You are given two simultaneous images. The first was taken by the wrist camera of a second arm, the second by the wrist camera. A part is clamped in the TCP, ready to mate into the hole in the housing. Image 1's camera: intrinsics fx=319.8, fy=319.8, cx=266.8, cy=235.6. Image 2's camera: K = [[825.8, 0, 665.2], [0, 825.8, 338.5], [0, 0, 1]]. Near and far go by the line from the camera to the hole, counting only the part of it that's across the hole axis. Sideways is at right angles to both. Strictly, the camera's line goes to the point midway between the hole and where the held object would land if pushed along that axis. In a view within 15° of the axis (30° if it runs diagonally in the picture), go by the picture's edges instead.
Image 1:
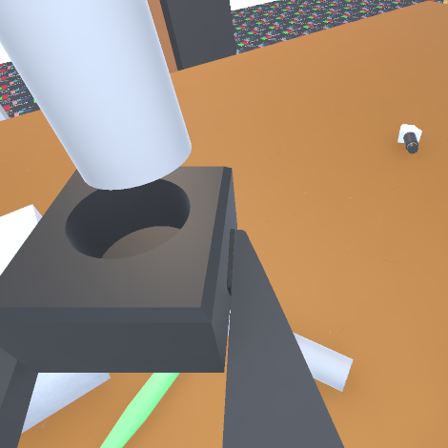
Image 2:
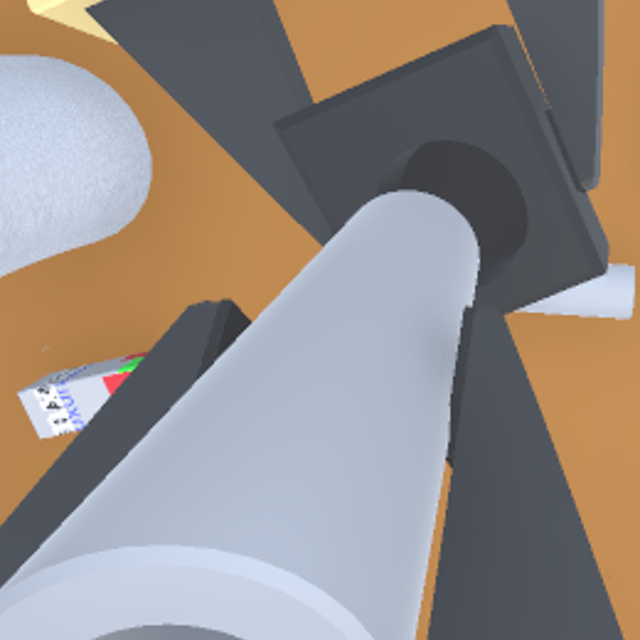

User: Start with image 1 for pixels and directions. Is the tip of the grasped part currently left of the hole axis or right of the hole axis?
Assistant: Right
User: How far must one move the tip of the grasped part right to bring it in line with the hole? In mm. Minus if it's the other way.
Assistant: -5
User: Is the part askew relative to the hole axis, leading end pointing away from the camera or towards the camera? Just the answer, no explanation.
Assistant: Towards
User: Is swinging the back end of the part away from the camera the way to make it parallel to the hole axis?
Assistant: No
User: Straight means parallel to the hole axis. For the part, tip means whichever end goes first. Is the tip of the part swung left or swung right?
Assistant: It's swung right.
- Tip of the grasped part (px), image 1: [138, 157]
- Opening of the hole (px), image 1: [130, 213]
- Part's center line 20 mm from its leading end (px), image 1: [84, 37]
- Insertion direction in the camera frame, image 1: [0.00, 0.69, 0.72]
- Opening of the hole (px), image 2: [451, 217]
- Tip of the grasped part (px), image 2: [412, 256]
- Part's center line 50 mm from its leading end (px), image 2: [352, 377]
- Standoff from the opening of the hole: 12 mm
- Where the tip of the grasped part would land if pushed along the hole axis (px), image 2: [430, 238]
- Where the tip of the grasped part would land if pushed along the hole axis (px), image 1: [154, 207]
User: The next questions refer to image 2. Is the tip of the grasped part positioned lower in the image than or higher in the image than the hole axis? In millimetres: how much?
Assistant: Lower, 3 mm
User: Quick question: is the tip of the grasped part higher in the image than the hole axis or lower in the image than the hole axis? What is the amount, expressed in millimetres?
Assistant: Lower, 3 mm
